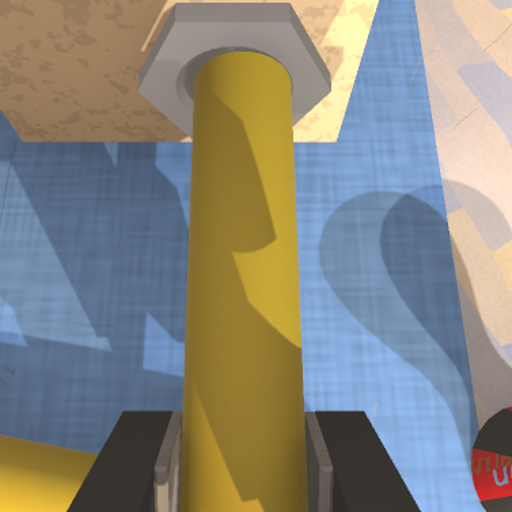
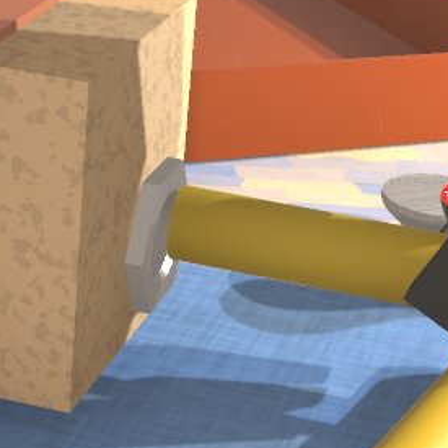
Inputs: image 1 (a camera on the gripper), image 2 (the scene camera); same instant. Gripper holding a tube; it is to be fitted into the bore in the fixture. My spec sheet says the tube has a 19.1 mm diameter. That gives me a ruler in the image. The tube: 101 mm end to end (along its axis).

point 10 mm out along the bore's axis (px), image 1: (234, 132)
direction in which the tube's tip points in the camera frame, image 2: [-0.96, -0.18, 0.22]
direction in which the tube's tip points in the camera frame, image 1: [0.00, -0.95, 0.32]
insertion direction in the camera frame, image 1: [0.00, -0.95, 0.32]
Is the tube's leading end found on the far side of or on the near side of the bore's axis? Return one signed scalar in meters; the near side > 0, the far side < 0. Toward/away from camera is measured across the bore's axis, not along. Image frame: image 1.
0.004
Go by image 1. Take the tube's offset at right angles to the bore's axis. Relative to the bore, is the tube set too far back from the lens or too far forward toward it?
Too far forward toward the lens, 4 mm.
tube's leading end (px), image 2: (178, 222)
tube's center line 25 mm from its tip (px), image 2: (274, 240)
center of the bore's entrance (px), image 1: (234, 91)
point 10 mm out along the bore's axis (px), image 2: (204, 243)
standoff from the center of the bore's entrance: 0.002 m
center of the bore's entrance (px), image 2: (166, 236)
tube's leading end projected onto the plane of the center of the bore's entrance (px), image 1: (242, 78)
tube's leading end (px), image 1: (242, 87)
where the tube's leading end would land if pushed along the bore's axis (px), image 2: (170, 220)
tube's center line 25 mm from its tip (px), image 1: (242, 201)
